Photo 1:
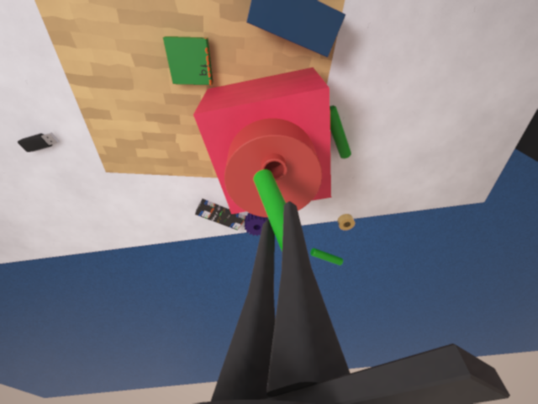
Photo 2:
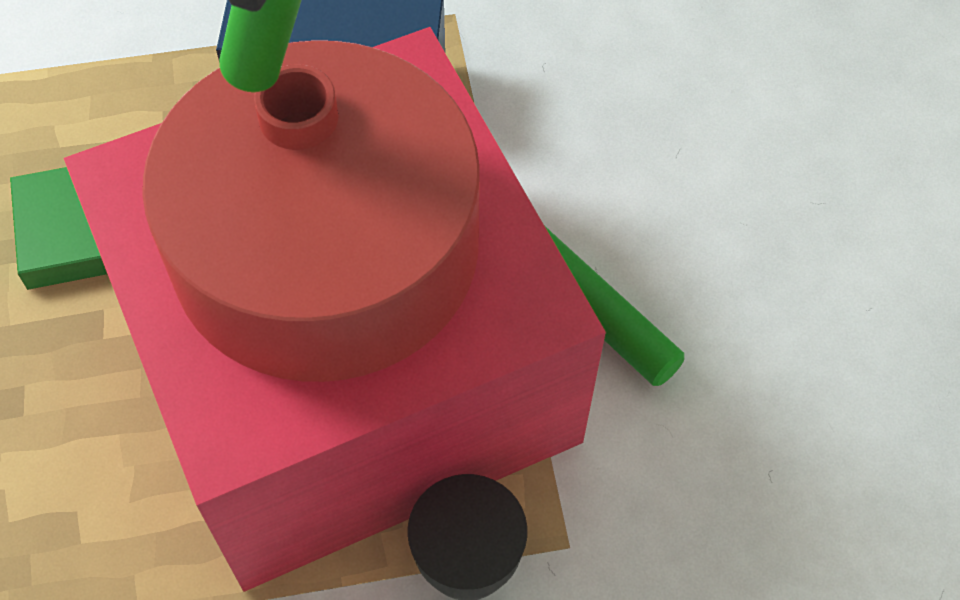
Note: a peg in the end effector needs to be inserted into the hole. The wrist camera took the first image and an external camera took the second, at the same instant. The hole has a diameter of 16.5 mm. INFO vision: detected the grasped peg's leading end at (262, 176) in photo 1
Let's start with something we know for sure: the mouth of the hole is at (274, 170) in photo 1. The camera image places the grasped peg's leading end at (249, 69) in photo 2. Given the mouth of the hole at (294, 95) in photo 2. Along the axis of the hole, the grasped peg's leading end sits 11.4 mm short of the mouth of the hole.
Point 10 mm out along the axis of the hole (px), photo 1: (274, 177)

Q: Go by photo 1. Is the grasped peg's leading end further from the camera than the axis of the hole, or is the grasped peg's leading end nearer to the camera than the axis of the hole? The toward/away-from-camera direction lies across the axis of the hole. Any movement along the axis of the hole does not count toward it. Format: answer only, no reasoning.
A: Nearer

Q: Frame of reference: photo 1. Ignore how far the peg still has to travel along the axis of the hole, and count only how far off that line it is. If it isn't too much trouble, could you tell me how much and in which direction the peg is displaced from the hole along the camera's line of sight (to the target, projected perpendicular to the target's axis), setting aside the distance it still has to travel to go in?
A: 2.6 mm toward the camera
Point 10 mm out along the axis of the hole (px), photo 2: (289, 71)
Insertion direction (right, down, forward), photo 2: [-0.01, 0.48, 0.88]
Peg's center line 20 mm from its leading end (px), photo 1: (270, 193)

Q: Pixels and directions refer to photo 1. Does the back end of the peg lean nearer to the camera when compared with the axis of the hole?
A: No

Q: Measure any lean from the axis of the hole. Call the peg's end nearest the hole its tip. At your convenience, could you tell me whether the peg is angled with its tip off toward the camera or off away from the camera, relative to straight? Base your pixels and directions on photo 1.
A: Toward
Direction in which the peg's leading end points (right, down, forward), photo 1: [-0.31, -0.73, 0.61]
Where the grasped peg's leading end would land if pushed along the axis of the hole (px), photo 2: (255, 96)
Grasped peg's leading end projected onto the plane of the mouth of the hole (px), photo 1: (262, 168)

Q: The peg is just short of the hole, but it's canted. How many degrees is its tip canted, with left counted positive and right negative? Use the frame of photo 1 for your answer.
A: +14.7°

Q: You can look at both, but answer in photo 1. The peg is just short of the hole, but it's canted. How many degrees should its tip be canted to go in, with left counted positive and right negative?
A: -14.7°
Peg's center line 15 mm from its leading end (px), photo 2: (257, 35)
